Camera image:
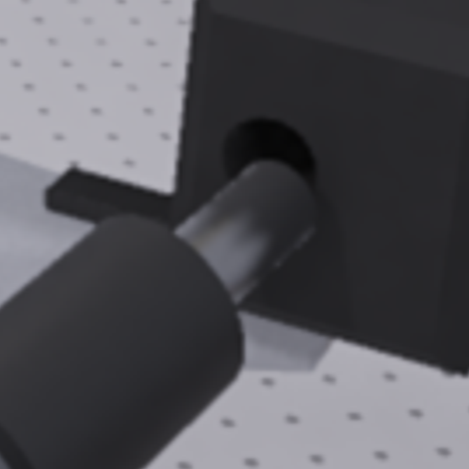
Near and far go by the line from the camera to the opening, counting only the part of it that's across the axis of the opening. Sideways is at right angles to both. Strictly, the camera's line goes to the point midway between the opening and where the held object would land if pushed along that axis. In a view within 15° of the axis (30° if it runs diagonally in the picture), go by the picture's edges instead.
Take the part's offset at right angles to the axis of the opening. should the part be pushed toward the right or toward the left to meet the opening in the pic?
toward the left
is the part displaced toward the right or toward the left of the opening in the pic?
toward the right
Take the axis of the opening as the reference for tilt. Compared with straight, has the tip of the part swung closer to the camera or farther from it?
closer
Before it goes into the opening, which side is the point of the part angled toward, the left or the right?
It's angled toward the right.
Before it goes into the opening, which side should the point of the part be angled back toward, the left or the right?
It should be angled back toward the left.
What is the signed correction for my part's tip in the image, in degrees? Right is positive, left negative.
-6°
